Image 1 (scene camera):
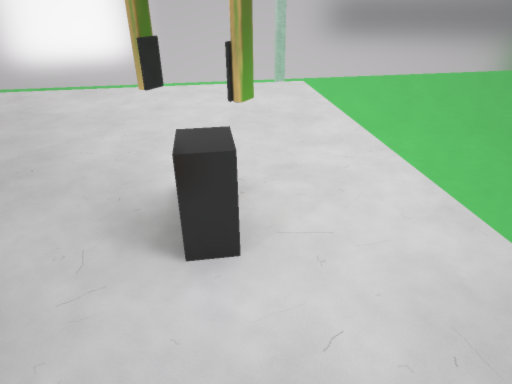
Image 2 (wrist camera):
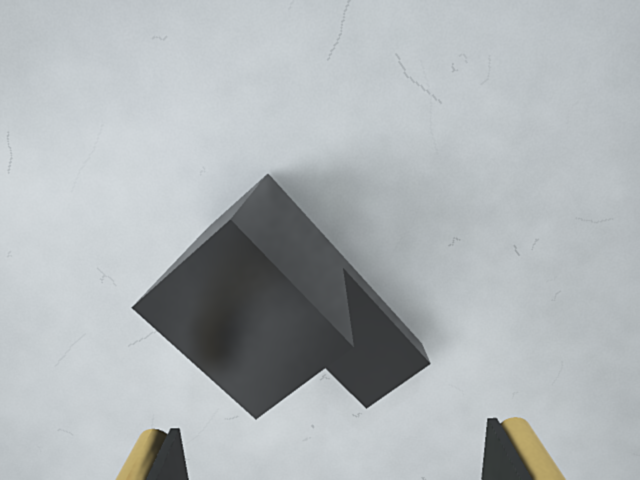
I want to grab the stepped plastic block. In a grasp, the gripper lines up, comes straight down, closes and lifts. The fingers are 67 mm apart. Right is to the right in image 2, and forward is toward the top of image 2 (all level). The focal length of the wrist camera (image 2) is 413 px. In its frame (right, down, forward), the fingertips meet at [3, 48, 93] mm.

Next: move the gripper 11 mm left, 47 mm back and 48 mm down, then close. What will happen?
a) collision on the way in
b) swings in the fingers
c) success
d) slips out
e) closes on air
e

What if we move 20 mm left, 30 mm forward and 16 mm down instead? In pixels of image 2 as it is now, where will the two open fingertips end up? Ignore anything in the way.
[113, 306] and [390, 296]

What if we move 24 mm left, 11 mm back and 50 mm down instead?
[165, 367] and [356, 361]

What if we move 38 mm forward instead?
[166, 303] and [506, 291]
